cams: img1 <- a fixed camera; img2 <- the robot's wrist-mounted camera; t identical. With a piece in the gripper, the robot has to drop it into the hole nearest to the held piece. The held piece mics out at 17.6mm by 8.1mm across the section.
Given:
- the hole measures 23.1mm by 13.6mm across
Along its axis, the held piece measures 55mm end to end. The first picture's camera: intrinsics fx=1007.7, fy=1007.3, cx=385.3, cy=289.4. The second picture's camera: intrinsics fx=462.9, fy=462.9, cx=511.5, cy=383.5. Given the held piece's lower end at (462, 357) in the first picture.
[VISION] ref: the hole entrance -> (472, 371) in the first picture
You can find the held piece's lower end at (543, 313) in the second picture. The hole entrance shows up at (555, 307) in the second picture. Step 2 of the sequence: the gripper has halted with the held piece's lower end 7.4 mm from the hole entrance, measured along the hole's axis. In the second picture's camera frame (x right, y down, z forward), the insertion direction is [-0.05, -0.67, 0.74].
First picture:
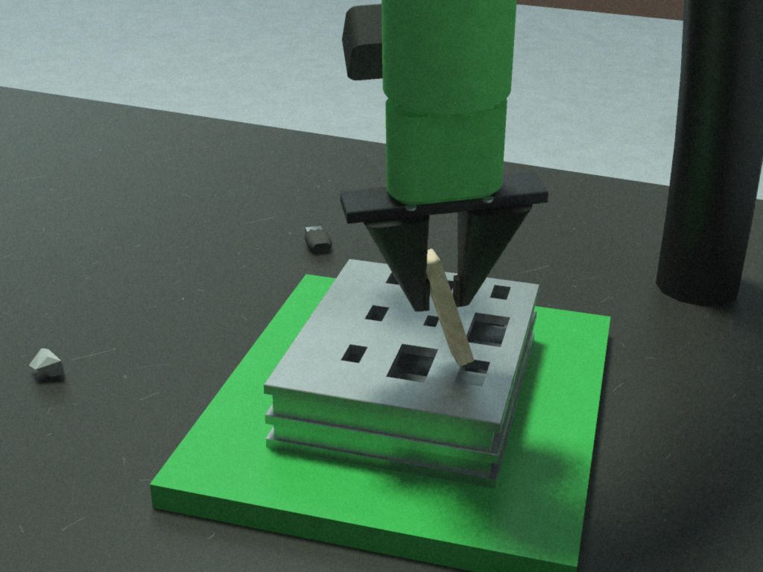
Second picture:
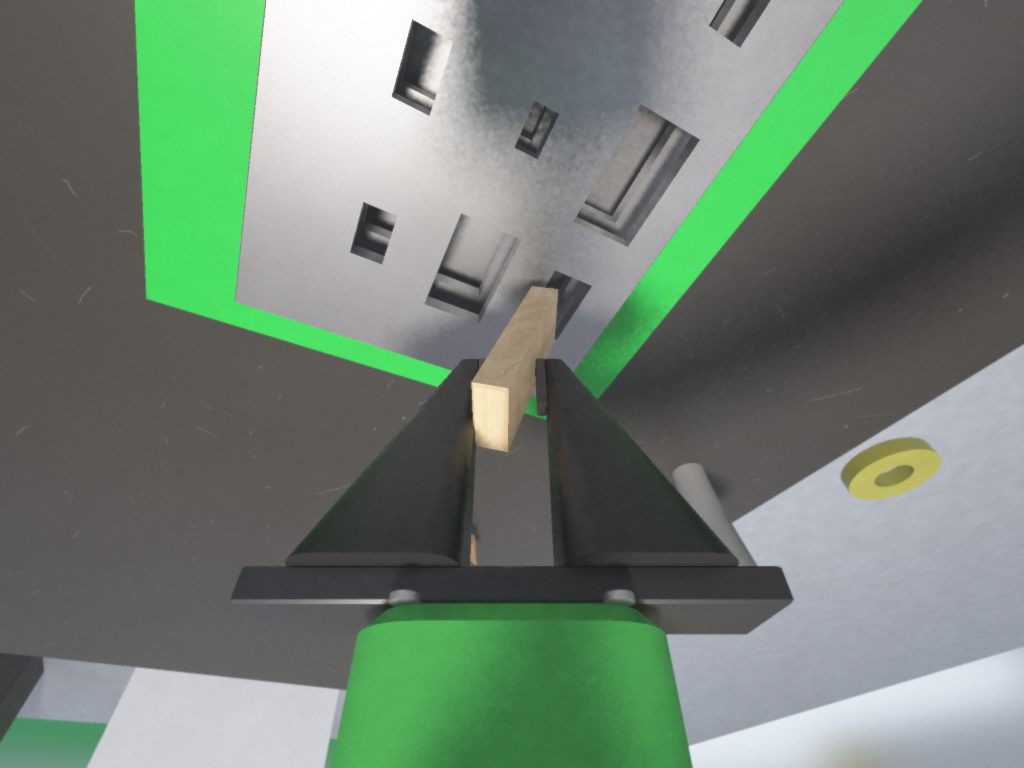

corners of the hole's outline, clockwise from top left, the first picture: (463, 357), (490, 362), (482, 386), (454, 382)
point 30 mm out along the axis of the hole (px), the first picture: (476, 318)
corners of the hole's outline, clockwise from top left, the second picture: (555, 270), (592, 286), (556, 339), (521, 326)
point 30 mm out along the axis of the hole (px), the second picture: (569, 365)
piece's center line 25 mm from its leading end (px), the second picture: (524, 352)
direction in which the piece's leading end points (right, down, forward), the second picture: [0.27, -0.54, 0.80]
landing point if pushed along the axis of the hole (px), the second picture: (541, 300)
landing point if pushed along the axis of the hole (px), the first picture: (461, 370)
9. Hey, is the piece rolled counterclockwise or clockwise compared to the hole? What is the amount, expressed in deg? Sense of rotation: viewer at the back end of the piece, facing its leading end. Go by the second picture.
26° counterclockwise
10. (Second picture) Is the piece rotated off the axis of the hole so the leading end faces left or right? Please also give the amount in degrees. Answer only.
16° right
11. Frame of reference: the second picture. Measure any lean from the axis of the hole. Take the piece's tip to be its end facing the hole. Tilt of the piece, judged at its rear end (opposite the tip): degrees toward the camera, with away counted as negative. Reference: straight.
12°
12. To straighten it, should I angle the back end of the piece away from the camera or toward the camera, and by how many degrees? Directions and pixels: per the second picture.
Away from the camera, 12 degrees
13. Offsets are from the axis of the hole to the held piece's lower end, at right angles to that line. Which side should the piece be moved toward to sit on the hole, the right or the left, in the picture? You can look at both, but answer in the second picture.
right
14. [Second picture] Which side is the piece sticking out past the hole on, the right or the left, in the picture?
left
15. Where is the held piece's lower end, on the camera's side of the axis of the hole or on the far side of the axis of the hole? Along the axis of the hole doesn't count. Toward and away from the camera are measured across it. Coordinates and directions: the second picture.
camera's side
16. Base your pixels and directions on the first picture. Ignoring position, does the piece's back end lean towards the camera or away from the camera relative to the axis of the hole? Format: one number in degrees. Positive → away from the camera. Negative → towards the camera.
2
